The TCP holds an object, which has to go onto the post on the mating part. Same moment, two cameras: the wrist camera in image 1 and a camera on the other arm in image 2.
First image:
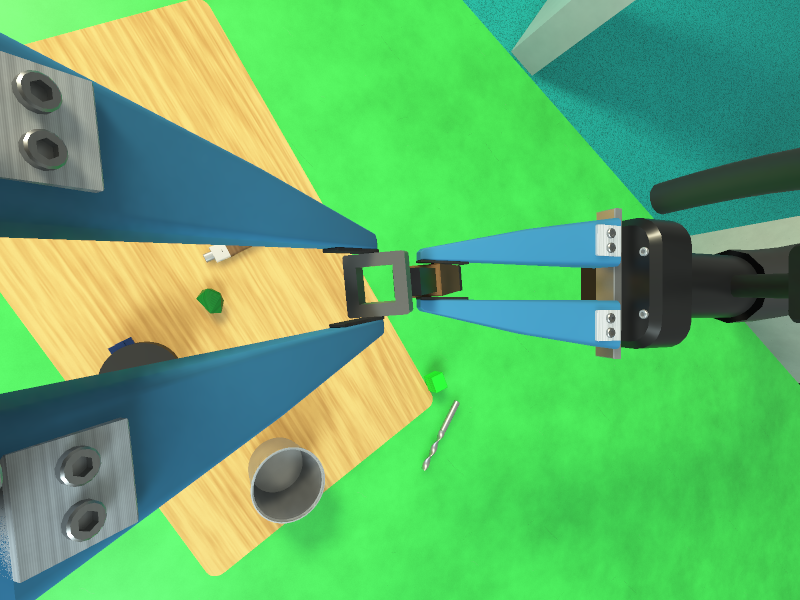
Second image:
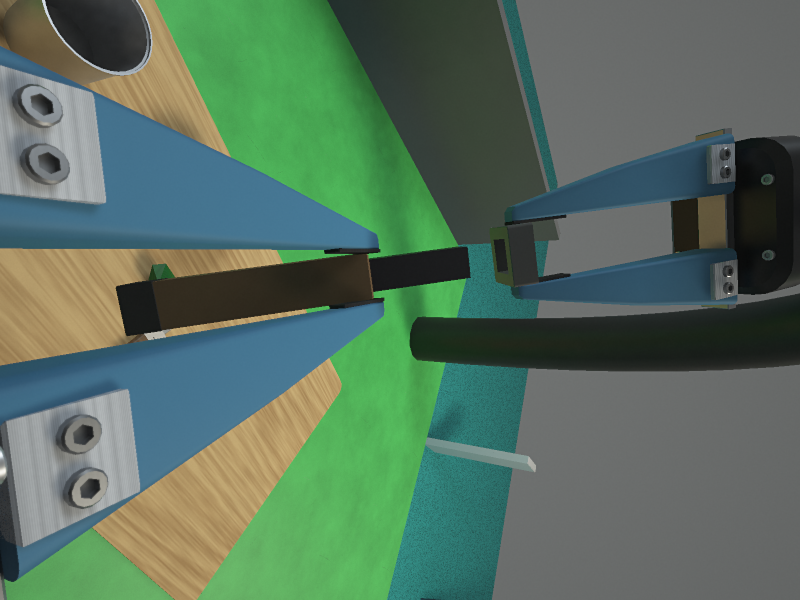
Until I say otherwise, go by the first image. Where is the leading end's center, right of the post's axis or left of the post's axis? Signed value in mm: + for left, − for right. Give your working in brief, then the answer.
Leading end at (381, 283), post at (406, 282)
Gap along the axis ≈ 17.0 mm
Pushed straight on, it lands at (393, 282)
Its miss has a component of 13.7 px left
Scale that way ≈ 2.34 px/mm
Offset = 13.7 / 2.34 = 5.9 mm
Final answer: +5.9
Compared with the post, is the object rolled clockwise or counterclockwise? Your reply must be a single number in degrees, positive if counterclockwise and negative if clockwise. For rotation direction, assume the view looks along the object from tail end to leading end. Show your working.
Across its leading end, its midline runs from (378, 253) to (384, 313)
Matched to the post, that would run from (378, 253) to (384, 313)
So it's rolled about 0°
Final answer: 0
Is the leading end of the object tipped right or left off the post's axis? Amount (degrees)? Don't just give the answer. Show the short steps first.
Leading end at (381, 283)
10 mm back along its center line: (375, 284)
If it were straight, that would be at (373, 284)
The difference has a component of 2.0 px right
At about 2.66 px/mm, that's 2.0 / 2.66 = 0.8 mm
Its tail end leans asin(0.8 / 10) = 5° that way, so its leading end points left
Final answer: left, 5°
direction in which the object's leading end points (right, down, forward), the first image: [0.18, -0.08, 0.98]
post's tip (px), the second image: (464, 261)
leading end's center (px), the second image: (500, 256)
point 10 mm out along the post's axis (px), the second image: (489, 258)
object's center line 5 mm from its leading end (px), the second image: (513, 254)
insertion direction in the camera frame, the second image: [-0.98, 0.15, -0.16]
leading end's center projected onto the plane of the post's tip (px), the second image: (459, 262)
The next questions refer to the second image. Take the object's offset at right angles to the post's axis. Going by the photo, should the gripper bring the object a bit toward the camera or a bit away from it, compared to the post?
A bit toward the camera, 5.8 mm.
